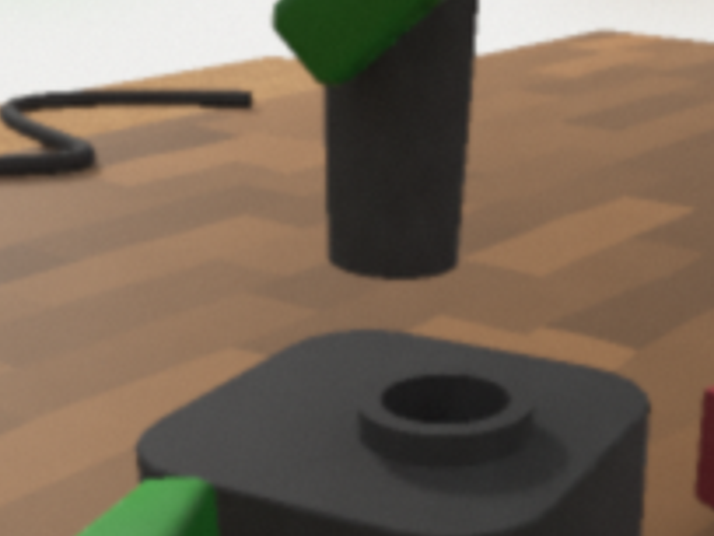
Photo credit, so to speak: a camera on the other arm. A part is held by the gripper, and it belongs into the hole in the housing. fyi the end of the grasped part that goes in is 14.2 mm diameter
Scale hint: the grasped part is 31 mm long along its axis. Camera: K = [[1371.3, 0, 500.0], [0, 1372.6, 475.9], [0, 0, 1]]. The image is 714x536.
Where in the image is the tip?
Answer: [393, 258]
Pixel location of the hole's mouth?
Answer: [445, 398]
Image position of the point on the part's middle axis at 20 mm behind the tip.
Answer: [399, 55]
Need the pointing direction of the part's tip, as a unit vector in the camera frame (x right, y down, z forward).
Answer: [-0.06, 0.89, 0.45]
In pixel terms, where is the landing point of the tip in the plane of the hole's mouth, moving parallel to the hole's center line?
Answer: [396, 425]
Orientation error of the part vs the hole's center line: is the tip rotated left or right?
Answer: Left
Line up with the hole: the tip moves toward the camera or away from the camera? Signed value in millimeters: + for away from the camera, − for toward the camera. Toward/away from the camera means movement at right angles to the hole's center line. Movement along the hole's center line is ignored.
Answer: 7
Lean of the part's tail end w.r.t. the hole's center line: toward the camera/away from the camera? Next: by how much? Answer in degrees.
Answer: Toward, 1 degree
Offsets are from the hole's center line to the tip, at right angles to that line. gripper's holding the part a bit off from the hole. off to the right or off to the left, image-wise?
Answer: to the left
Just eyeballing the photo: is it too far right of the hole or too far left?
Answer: It's too far left.
